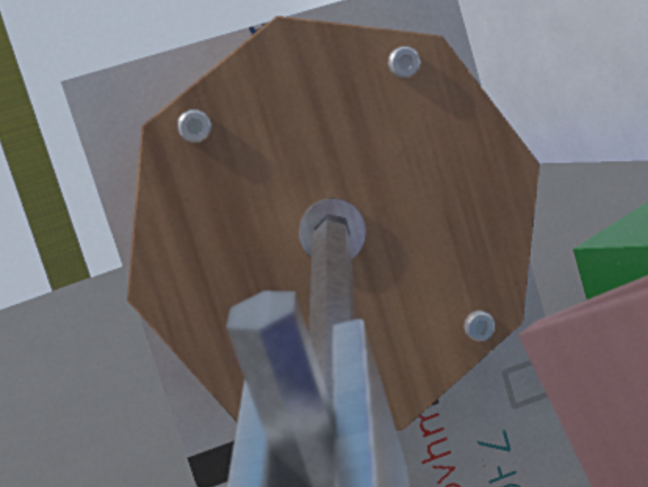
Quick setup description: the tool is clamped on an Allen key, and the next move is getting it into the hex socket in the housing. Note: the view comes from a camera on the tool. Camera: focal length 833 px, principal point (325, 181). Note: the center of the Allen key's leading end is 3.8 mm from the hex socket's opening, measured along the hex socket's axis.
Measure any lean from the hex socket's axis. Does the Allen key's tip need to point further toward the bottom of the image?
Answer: Yes
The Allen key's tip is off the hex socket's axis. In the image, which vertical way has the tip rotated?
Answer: Up
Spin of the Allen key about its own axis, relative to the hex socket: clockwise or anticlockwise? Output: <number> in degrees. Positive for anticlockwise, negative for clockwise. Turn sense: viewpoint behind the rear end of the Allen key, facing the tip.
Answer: 0
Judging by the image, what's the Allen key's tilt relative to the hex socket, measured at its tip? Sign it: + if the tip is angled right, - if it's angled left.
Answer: 10°
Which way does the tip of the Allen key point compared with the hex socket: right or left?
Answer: Right
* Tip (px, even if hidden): (331, 236)
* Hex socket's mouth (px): (332, 232)
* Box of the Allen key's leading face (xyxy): [315, 221, 347, 250]
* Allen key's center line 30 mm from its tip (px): (332, 321)
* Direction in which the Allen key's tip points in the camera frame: [0.00, -0.34, 0.94]
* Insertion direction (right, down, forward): [-0.17, -0.07, 0.98]
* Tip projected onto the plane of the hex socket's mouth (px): (327, 233)
